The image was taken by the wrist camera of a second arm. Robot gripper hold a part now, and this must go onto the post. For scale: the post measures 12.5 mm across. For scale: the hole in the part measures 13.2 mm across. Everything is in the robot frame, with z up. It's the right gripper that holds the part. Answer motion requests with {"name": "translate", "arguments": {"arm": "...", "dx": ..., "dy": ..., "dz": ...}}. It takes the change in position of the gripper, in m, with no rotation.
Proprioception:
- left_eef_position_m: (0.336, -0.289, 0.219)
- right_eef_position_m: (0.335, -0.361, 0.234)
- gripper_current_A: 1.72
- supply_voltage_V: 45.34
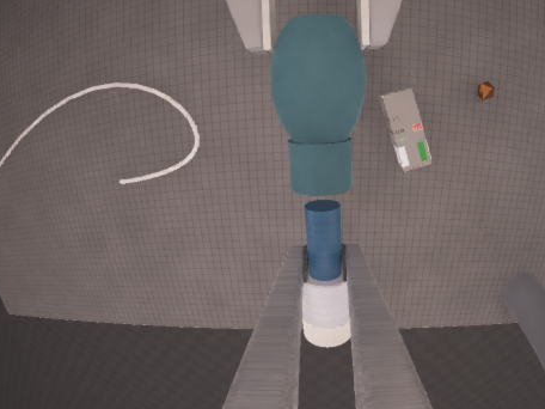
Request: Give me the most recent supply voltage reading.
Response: 45.34 V
